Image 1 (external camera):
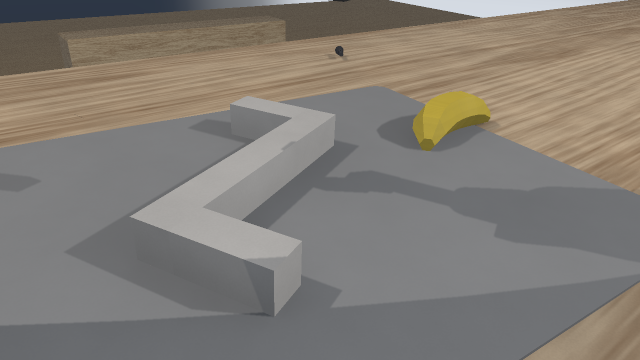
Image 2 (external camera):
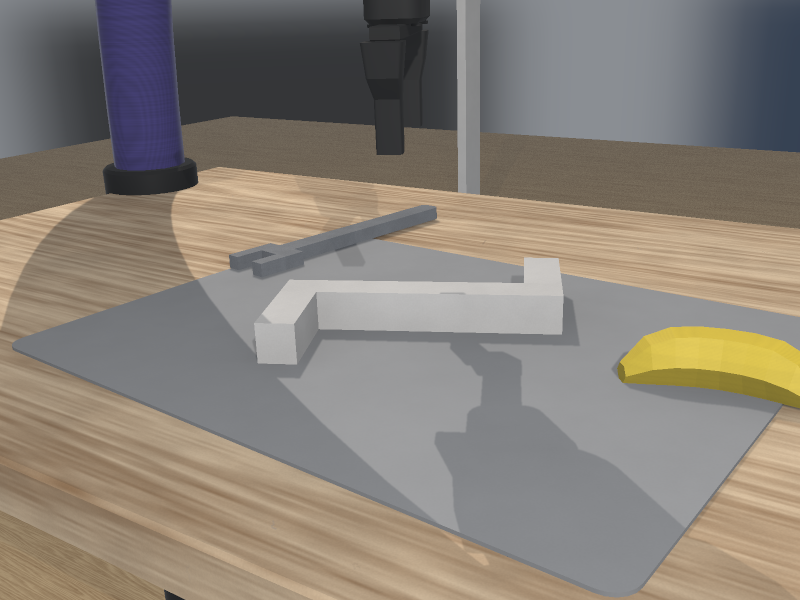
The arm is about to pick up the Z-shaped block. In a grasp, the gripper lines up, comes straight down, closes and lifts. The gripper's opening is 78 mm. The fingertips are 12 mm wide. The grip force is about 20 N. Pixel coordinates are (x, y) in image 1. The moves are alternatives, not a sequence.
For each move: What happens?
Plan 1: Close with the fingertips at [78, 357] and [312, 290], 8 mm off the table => A finger catches its edge, and pushes it aside.
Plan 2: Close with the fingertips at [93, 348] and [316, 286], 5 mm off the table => A finger catches its edge, and pushes it aside.
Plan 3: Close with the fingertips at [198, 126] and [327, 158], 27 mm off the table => The fingers miss it, and close on air.
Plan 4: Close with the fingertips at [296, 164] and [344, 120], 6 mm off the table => A finger hits the Z-shaped block on the way in.
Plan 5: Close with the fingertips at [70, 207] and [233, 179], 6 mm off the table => A finger hits the Z-shaped block on the way in.
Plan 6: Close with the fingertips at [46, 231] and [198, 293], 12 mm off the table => The fingers miss it, and close on air.
